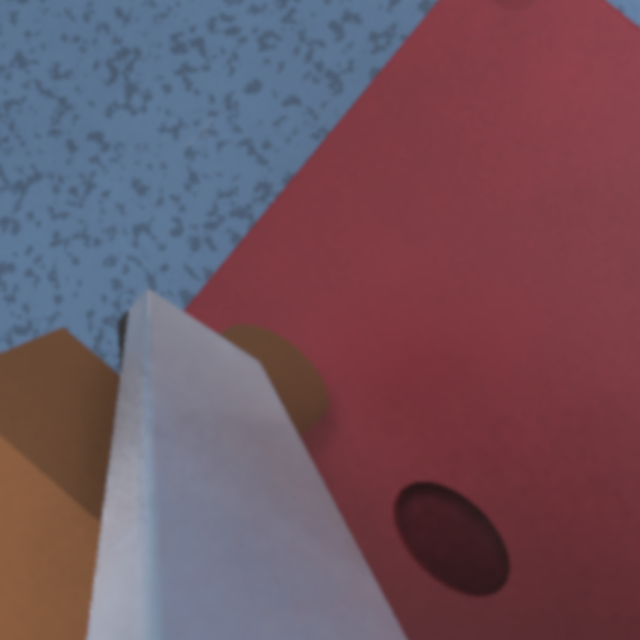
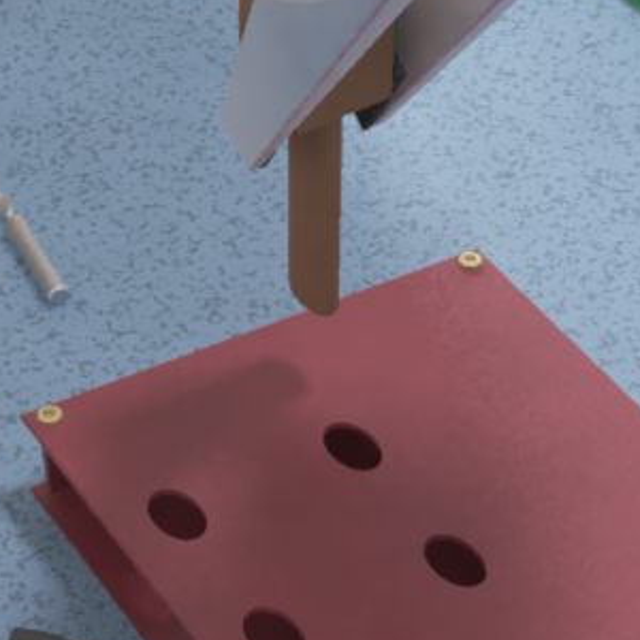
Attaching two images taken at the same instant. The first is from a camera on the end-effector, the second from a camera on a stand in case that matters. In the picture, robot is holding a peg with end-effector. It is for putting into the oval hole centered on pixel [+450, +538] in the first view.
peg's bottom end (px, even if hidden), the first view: (275, 373)
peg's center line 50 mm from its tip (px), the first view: (150, 456)
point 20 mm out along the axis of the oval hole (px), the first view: (407, 554)
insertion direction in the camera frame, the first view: [0.49, -0.06, 0.87]
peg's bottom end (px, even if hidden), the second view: (313, 294)
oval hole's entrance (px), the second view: (352, 446)
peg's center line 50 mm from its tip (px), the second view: (315, 143)
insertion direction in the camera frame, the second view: [0.01, 0.69, 0.72]
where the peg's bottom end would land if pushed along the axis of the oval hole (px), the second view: (317, 374)
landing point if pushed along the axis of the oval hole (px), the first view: (337, 369)

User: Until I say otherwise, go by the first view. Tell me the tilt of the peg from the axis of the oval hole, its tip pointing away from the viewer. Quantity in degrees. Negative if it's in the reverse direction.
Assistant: +4

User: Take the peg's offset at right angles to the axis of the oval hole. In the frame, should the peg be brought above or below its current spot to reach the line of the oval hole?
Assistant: Below

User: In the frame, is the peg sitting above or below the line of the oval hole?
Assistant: Above

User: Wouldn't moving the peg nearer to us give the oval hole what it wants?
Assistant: Yes

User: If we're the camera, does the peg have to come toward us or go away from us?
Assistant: toward us

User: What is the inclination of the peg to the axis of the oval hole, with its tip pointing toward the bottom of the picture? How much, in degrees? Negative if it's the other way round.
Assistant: -10

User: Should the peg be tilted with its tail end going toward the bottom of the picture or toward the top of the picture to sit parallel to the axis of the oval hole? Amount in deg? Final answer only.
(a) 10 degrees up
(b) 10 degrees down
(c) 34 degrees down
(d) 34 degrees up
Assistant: a

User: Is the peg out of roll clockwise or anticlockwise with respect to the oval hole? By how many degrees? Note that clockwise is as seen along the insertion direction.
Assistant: anticlockwise, 1 degree
